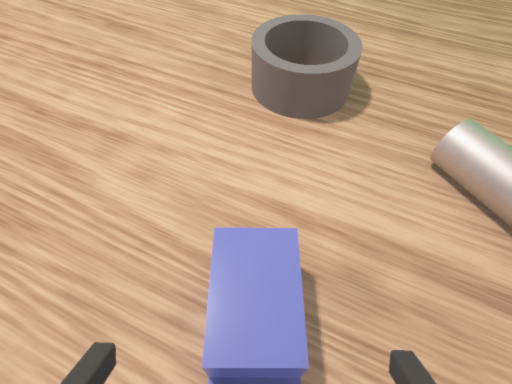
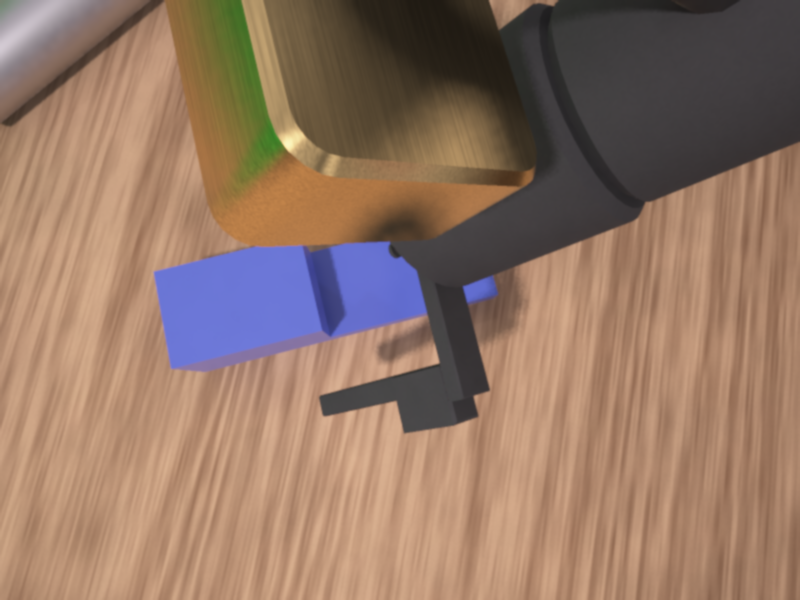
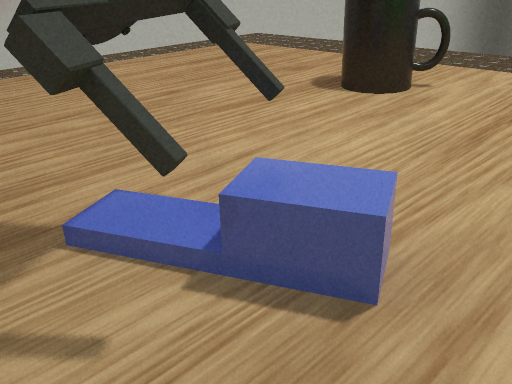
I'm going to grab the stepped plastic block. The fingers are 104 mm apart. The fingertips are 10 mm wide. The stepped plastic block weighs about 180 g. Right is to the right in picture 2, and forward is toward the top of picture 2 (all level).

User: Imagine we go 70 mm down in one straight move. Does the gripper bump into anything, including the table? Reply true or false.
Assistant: true
